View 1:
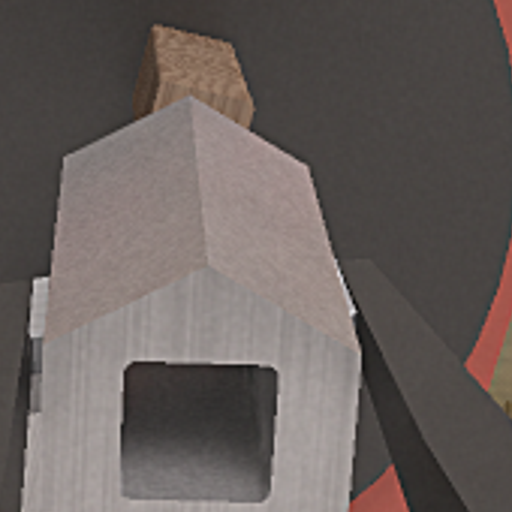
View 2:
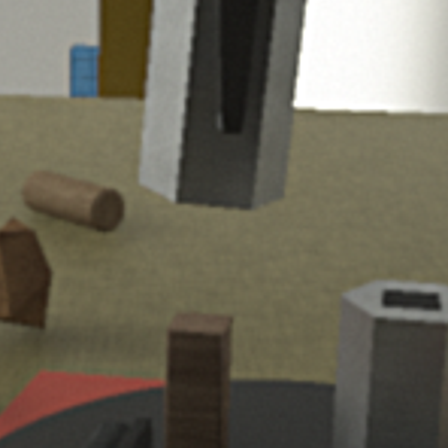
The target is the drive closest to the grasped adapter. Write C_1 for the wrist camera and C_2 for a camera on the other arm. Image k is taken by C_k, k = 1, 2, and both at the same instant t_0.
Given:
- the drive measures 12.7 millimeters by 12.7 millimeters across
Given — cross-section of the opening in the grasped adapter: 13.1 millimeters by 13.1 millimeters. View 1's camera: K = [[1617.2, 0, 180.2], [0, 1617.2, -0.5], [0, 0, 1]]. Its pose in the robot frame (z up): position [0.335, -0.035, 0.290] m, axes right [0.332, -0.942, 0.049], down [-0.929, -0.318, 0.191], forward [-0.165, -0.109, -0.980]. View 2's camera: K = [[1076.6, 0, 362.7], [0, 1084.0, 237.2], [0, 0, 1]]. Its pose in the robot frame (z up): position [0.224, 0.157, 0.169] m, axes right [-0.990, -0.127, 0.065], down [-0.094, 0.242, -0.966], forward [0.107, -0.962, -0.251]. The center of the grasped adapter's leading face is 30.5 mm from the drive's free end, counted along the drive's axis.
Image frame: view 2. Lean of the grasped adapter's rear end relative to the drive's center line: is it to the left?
No
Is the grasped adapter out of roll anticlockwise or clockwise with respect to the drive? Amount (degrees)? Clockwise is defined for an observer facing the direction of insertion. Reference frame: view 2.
Anticlockwise, 12 degrees
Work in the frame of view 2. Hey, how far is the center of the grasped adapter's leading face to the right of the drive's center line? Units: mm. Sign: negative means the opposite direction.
1.7
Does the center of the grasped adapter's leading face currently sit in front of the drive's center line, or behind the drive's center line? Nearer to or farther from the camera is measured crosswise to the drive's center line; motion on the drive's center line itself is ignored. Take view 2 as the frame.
In front
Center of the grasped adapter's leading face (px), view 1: (182,226)
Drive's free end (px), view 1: (195,137)
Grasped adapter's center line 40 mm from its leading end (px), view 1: (196,408)
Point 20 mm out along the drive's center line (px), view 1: (205,184)
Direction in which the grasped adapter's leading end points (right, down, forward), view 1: [-0.03, -0.26, 0.96]
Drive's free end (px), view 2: (200,322)
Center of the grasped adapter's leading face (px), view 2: (211,191)
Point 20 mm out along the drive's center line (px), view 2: (202,235)
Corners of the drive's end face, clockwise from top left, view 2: (178,311), (233,315), (223,334), (165,329)
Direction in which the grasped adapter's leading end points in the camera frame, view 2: [-0.14, 0.96, 0.25]
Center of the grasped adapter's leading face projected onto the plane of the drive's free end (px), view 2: (207,327)
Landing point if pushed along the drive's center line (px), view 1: (170,148)
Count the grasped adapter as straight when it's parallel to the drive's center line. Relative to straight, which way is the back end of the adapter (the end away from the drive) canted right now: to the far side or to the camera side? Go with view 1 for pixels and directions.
Far side
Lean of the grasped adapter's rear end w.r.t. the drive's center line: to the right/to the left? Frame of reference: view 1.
Left
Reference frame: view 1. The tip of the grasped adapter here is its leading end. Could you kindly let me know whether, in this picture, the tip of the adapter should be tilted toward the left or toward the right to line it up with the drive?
The tip should be tilted toward the left.
